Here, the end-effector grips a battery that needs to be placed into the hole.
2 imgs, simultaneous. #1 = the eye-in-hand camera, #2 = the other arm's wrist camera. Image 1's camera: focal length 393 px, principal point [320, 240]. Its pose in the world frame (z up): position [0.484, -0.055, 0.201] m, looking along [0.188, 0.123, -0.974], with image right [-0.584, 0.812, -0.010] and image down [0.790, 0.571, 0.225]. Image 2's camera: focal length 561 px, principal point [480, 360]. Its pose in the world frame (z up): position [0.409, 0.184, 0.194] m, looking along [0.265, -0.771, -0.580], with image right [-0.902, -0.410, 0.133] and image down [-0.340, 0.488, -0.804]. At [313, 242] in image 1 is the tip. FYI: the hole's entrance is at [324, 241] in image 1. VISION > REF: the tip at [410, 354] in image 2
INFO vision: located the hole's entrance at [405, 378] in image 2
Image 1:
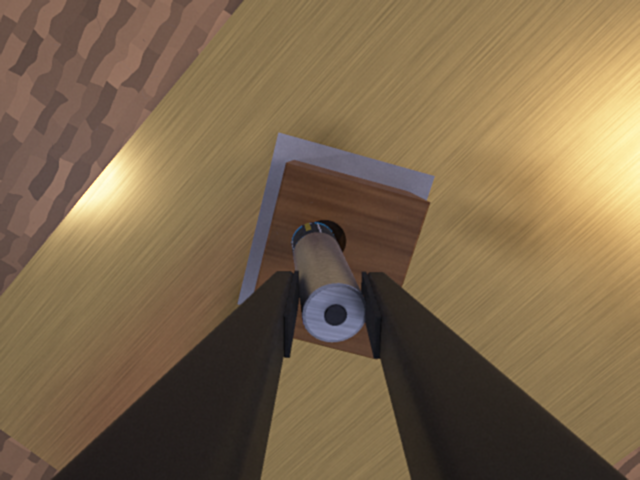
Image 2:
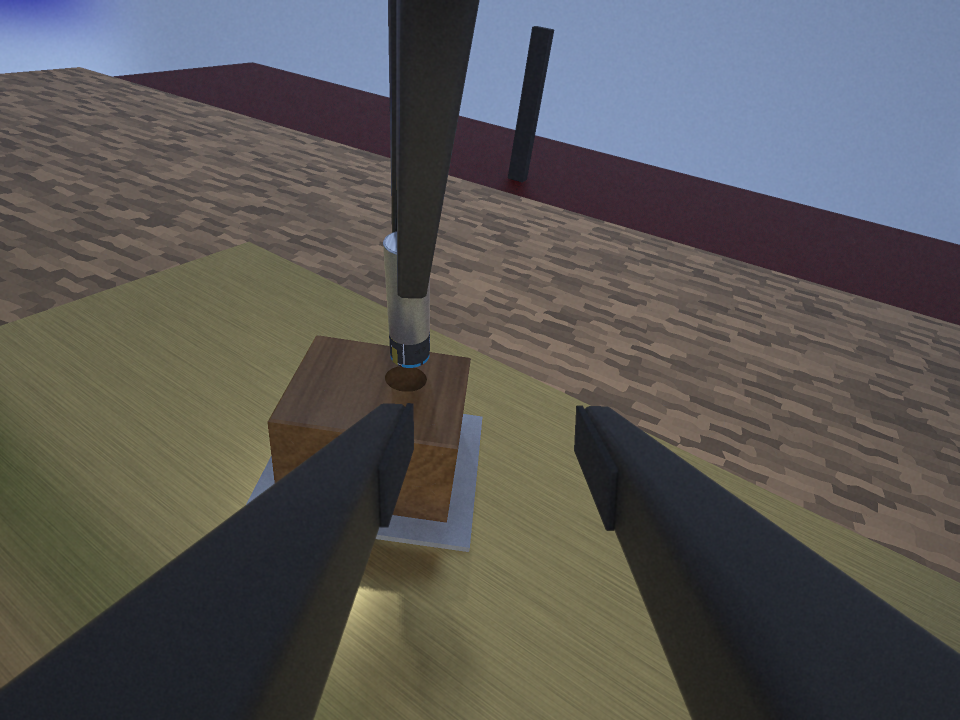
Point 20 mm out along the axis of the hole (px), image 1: [324, 251]
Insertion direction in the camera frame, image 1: [0.01, -0.22, 0.97]
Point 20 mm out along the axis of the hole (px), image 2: [408, 348]
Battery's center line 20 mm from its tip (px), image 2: [409, 326]
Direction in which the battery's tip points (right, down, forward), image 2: [-0.06, 0.72, 0.69]
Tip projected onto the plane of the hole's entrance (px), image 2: [408, 372]
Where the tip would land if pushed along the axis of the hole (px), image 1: [313, 237]
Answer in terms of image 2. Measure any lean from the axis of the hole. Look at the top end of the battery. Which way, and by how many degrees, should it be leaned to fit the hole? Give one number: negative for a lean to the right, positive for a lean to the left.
-4.4°
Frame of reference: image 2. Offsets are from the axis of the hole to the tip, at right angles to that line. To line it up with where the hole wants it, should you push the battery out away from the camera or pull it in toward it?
Pull in
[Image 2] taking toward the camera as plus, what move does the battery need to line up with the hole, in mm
+6 mm
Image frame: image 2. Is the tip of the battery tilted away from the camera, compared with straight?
Yes
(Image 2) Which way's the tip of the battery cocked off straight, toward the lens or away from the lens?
Away
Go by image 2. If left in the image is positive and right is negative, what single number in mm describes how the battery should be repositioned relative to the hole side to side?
+1 mm
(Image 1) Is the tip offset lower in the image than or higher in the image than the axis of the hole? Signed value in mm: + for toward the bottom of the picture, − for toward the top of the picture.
-2
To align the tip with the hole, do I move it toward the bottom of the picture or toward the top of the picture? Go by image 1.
Down
